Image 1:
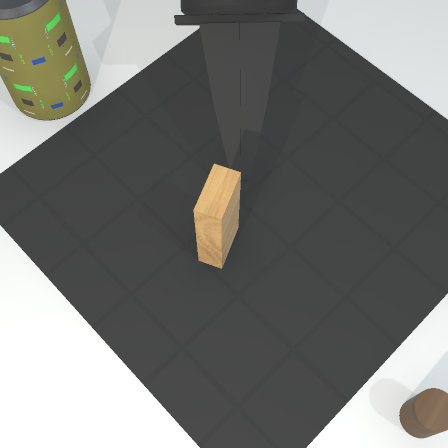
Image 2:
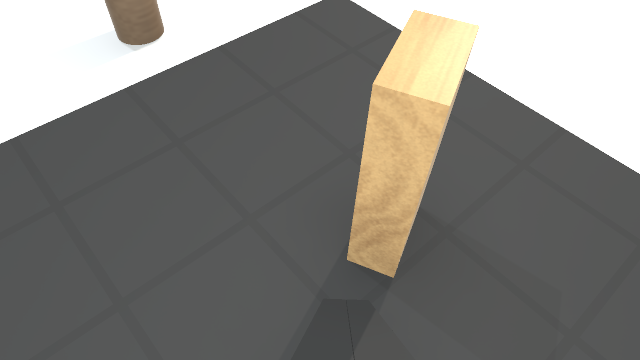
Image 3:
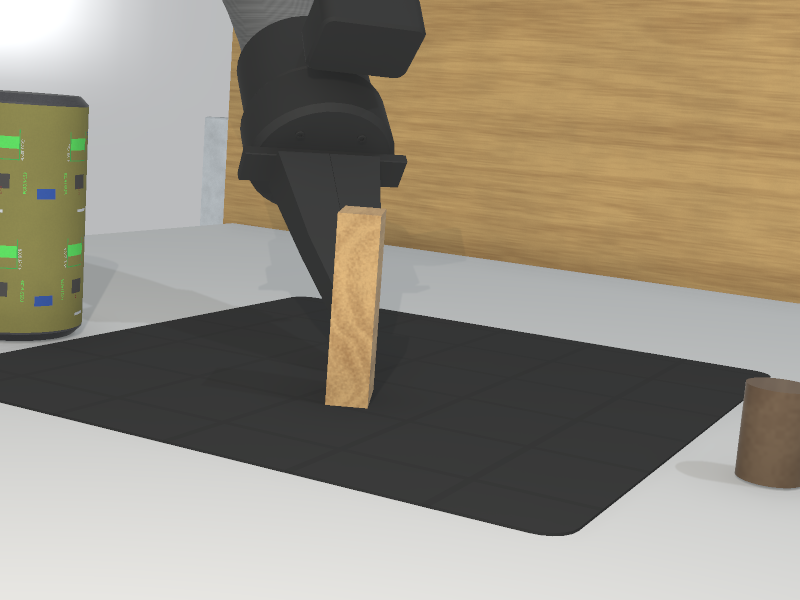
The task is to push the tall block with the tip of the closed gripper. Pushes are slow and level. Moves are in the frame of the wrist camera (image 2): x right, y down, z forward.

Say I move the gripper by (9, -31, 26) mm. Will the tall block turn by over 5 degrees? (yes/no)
yes

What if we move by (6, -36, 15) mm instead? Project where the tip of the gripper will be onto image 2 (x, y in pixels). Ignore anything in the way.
(359, 197)

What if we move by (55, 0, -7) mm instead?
(538, 326)

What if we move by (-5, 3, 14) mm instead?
(326, 314)
